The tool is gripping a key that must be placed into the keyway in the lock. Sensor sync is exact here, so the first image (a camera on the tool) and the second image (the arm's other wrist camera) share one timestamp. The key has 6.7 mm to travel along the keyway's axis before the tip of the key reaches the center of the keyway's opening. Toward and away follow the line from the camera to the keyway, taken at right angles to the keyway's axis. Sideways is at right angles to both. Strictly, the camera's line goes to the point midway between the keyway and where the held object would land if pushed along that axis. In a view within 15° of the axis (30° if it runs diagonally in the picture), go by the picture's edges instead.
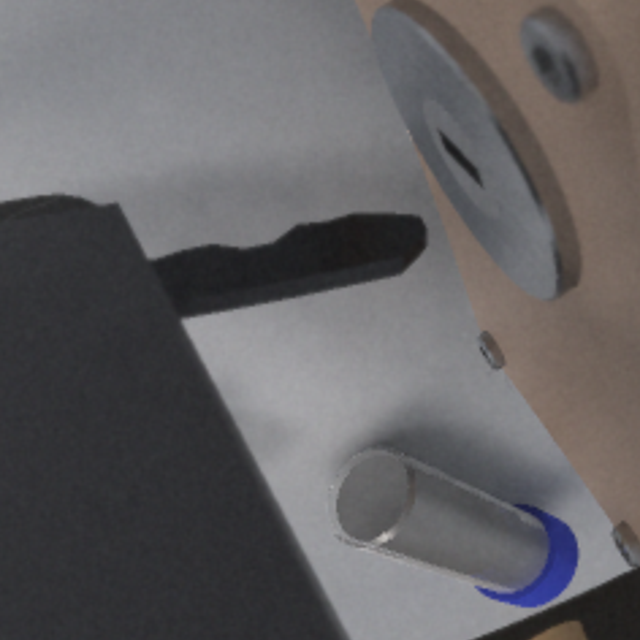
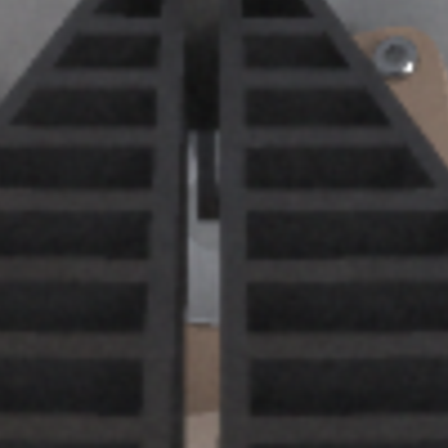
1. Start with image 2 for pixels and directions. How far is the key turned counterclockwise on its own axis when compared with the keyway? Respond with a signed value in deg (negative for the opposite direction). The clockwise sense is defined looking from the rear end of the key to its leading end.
-2

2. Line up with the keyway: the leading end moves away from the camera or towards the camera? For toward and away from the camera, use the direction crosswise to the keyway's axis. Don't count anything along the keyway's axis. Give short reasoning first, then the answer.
Image 2: leading end at (207, 214), keyway at (229, 206)
Image 1: leading end at (423, 232), keyway at (460, 158)
Let g be the gap along the axis, d the offset away from image 2's camera, and s the offset to the right in image 2
s ≈ -2.7 mm
In image 2 it looks 0.7 mm out along the axis: 0.53 g + 0.85 d + 0.01 s = 0.7
In image 1 it looks 6.0 mm out along the axis: 0.97 g + 0.22 d - 0.07 s = 6.0
Solving: g = 6.8 mm, d = -3.4 mm
=> away

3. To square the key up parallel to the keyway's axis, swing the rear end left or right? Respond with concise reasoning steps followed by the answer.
Leading end at (207, 214)
30 mm back along its center line: (204, 38)
If it were straight, that would be at (111, 86)
The difference has a component of 104.3 px right
At about 9.85 px/mm, that's 104.3 / 9.85 = 10.6 mm
Its rear end leans asin(10.6 / 30) = 21° that way, so its leading end points left
=> left
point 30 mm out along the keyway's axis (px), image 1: (171, 334)
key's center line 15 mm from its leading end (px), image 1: (253, 268)
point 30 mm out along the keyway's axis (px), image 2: (141, 83)
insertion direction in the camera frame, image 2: [0.31, 0.56, 0.76]
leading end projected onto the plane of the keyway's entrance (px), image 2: (225, 238)
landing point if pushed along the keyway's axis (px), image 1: (487, 189)
